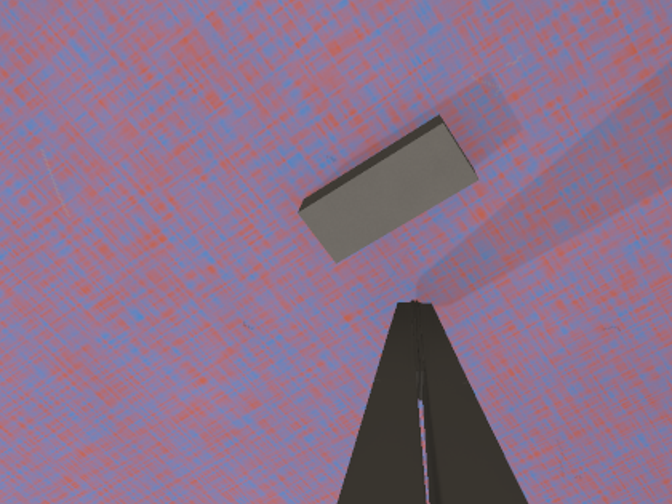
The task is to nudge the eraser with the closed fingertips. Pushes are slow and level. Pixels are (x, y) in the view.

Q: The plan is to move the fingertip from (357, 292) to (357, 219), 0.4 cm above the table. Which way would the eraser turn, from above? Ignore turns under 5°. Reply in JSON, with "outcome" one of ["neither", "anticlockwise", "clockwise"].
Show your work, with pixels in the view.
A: In the view, it goes mostly up.
The center of mass is at (387, 190).
The push's line passes left of the center of mass.
Pushing up, left of the center of mass, turns it clockwise.
Answer: {"outcome": "clockwise"}
